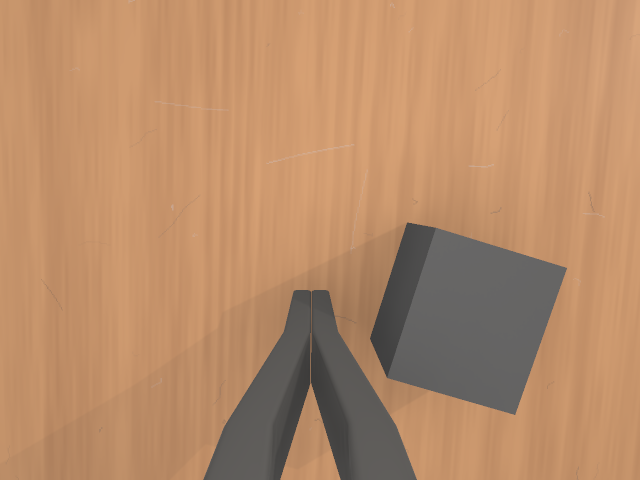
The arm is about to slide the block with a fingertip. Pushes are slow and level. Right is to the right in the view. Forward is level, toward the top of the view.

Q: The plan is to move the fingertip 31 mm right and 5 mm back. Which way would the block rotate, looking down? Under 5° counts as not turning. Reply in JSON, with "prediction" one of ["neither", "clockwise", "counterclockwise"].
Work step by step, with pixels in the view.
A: The push goes from (311, 317) to (403, 330).
In the view, it goes mostly right.
The center of mass is at (455, 308). Projected to the push's height, it's at (443, 299).
The push's line passes below the center of mass.
Pushing right, below the center of mass, turns it counterclockwise.
Answer: {"prediction": "counterclockwise"}
